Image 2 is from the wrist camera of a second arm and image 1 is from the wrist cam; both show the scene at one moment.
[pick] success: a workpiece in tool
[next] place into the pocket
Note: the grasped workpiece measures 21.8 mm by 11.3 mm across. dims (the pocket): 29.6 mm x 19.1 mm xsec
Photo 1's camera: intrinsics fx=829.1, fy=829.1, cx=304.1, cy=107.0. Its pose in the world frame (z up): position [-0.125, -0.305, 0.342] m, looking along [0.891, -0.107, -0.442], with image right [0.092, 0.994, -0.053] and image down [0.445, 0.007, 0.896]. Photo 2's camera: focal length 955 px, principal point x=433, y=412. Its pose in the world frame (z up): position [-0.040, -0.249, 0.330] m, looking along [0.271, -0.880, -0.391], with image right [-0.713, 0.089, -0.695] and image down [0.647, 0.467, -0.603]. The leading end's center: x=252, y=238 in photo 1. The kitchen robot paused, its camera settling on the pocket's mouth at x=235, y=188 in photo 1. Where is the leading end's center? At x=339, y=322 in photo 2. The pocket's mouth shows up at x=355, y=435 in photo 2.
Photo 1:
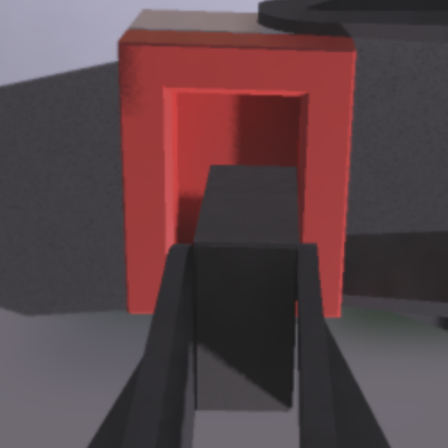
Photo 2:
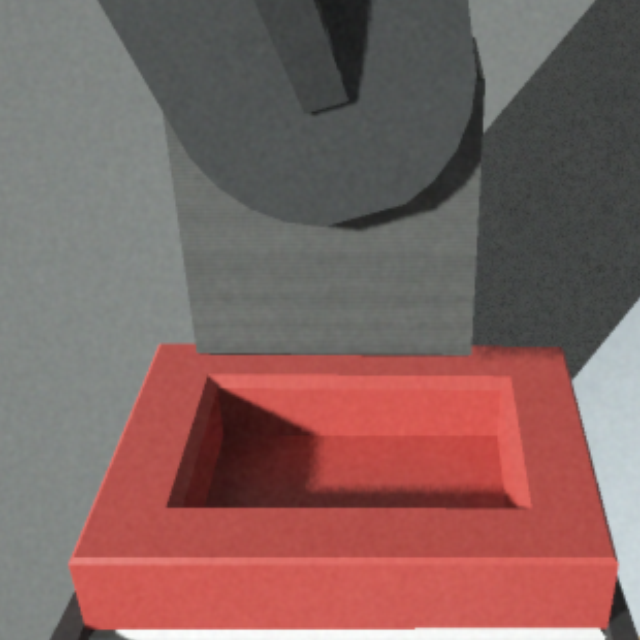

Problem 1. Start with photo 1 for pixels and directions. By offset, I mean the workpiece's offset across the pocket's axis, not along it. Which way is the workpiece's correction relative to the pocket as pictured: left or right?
Left
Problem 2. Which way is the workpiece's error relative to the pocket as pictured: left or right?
Right
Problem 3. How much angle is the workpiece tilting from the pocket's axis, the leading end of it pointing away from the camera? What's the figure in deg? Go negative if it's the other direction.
0
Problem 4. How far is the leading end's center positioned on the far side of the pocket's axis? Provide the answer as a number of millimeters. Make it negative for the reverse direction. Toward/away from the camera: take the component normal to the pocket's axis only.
0.6
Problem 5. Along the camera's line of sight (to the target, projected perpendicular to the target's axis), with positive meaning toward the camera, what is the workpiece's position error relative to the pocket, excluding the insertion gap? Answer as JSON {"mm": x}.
{"mm": -0.6}
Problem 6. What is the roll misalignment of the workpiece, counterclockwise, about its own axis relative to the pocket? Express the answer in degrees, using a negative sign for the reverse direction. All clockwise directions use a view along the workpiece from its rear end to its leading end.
0
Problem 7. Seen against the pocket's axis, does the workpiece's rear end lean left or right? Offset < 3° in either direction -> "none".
none
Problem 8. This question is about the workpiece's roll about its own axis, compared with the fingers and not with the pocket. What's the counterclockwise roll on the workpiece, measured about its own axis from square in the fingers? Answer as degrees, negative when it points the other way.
-2
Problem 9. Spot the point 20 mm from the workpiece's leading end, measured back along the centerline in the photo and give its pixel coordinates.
x=245, y=321
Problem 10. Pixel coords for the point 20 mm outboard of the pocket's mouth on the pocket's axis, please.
x=226, y=252
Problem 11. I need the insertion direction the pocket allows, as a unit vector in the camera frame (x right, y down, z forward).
[-0.02, -0.32, 0.95]
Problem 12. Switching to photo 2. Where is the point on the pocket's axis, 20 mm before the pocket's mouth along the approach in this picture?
x=349, y=243
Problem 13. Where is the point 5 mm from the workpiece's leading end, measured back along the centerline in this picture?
x=336, y=269
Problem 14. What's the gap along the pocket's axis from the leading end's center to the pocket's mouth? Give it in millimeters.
14.1 mm
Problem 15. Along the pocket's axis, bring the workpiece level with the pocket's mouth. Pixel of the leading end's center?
x=344, y=455
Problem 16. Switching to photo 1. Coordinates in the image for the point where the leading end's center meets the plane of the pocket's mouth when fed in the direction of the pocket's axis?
x=255, y=194
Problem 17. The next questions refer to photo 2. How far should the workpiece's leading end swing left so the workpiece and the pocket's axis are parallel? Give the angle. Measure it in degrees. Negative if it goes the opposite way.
0
